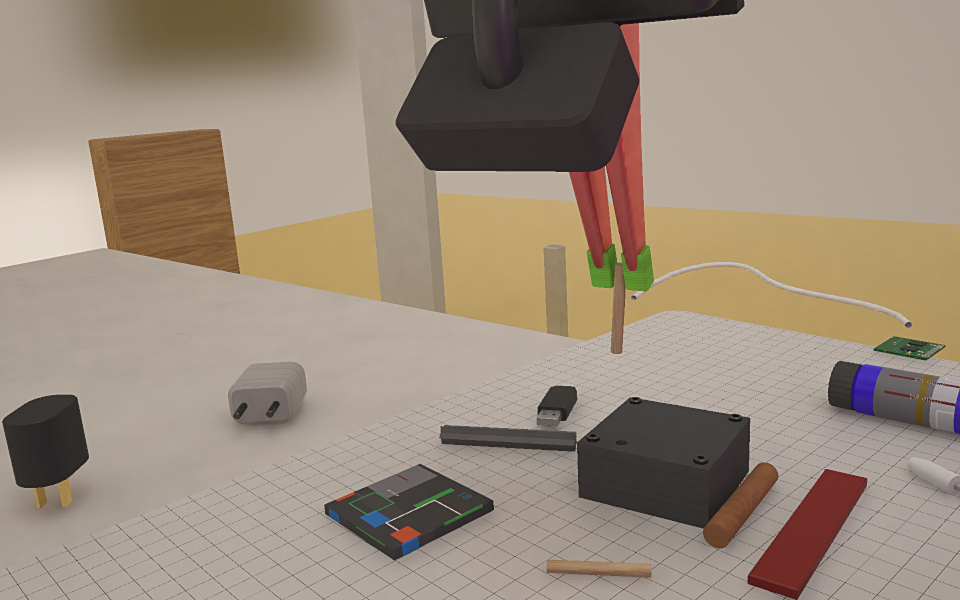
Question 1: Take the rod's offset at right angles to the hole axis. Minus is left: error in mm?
-2 mm
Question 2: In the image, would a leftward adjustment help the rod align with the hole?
No
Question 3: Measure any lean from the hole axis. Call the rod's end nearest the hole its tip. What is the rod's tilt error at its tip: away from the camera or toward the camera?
The tip is off by 6° away from the camera.
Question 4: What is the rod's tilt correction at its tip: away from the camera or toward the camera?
The tip needs 6° toward the camera.
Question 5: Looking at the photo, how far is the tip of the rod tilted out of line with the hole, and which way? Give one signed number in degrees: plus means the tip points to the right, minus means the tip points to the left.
-4°
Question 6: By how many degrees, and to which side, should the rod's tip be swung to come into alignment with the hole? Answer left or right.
4 degrees, right
